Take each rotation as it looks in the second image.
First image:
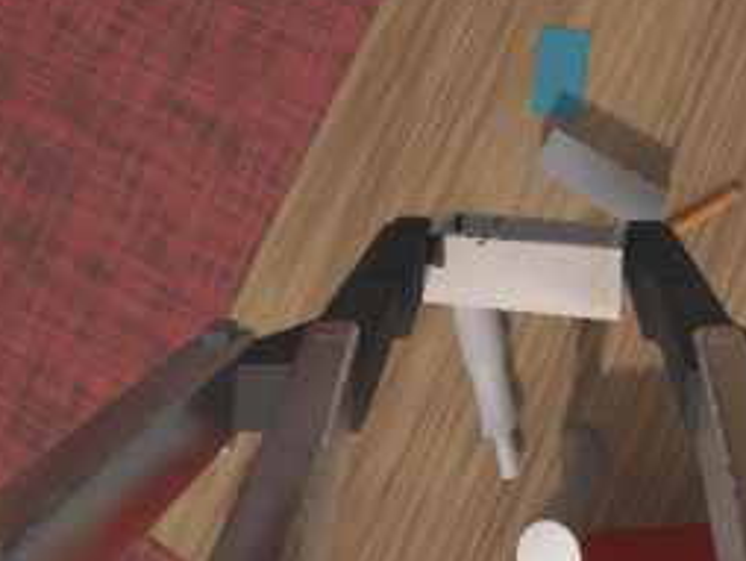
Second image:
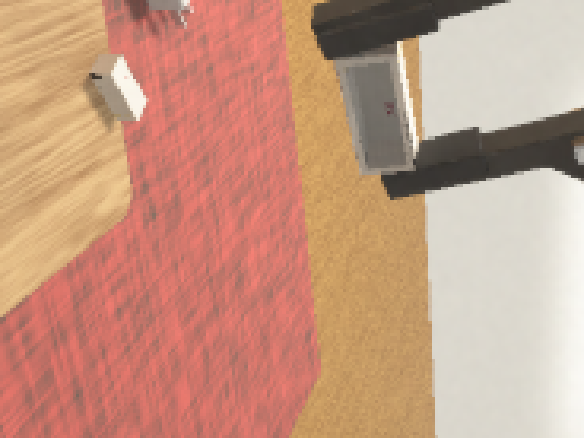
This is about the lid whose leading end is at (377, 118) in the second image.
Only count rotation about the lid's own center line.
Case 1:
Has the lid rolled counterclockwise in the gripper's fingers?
No
